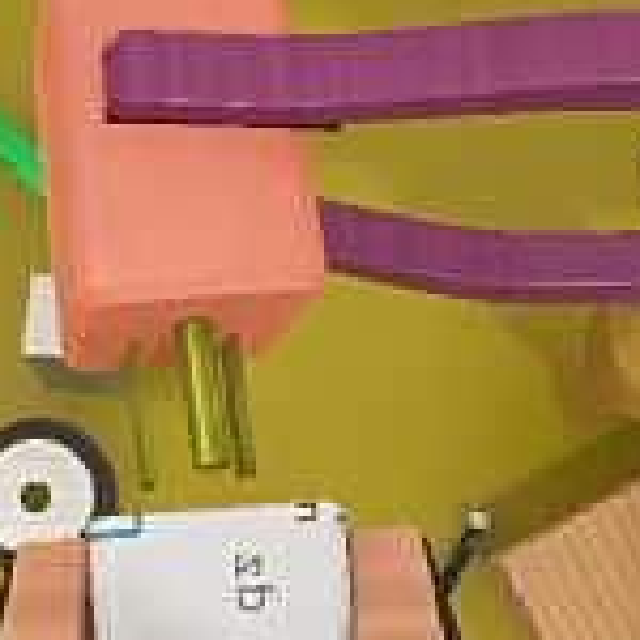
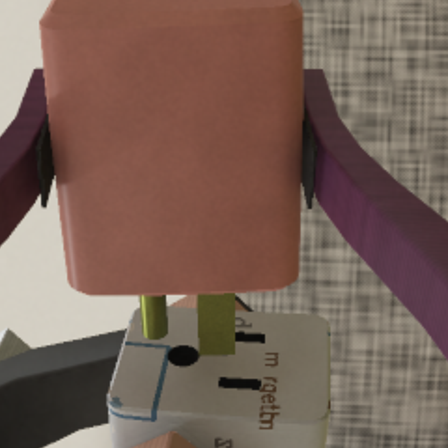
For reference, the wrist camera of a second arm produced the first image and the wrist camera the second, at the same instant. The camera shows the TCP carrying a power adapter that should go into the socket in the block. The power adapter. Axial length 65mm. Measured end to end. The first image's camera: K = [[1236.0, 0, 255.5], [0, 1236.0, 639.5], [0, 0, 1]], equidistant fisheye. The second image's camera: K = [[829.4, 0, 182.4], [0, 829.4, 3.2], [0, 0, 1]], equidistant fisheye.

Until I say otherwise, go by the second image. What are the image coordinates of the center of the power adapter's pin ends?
x=187, y=332
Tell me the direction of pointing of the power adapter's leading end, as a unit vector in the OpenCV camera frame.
[0.04, 0.96, 0.28]
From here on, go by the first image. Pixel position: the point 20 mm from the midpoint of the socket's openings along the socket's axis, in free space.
x=197, y=374
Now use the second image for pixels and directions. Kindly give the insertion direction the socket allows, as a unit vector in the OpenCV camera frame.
[0.02, 0.95, 0.32]
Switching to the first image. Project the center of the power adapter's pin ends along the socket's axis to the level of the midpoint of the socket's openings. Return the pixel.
x=208, y=521
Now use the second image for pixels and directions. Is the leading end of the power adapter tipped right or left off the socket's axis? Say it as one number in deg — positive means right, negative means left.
1
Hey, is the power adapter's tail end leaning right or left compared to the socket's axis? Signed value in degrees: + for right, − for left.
-1
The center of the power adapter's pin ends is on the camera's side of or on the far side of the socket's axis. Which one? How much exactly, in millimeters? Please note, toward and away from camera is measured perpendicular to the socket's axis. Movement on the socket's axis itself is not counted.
0.9 mm to the far side
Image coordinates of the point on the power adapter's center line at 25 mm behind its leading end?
x=182, y=216
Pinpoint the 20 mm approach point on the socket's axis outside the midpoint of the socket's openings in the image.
x=215, y=274
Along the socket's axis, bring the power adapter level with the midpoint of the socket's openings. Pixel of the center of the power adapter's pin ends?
x=188, y=355
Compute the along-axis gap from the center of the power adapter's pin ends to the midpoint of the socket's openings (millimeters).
5.7
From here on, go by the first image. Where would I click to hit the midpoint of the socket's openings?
x=209, y=526
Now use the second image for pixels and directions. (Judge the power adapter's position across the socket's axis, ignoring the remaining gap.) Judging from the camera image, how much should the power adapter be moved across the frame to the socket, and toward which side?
4.9 mm toward the right
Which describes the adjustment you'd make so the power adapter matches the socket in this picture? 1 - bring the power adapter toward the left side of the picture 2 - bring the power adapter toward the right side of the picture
2
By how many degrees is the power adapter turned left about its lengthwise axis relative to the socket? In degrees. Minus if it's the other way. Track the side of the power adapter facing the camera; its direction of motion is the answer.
-8
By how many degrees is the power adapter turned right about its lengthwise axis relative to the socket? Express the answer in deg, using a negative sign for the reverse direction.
8
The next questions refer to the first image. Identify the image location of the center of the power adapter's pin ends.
x=205, y=476
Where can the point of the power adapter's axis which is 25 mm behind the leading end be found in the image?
x=180, y=284
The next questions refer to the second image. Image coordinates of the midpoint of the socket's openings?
x=214, y=358
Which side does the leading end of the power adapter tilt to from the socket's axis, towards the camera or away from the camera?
Towards
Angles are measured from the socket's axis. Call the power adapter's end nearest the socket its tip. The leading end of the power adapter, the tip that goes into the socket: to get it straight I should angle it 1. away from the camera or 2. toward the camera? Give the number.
1
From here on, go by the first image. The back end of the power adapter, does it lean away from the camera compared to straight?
No
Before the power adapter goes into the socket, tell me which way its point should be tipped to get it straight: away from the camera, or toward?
Toward
